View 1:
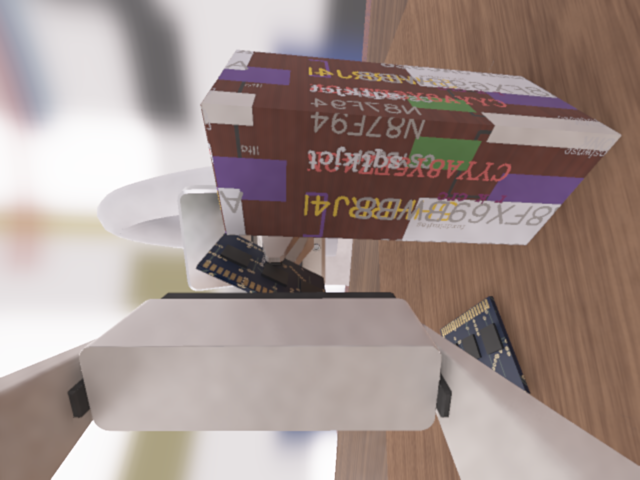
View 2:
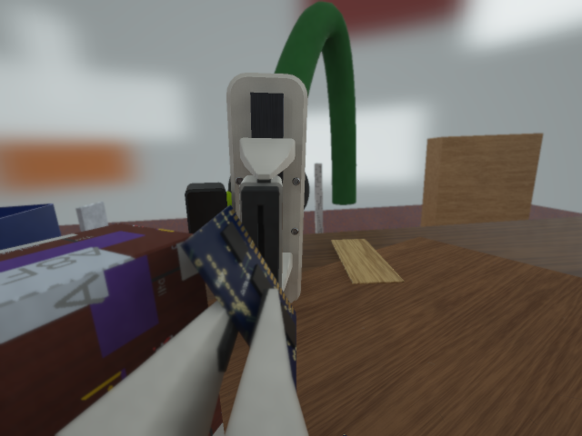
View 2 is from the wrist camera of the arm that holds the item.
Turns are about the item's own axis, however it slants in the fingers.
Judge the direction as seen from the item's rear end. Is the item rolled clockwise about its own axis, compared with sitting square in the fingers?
No
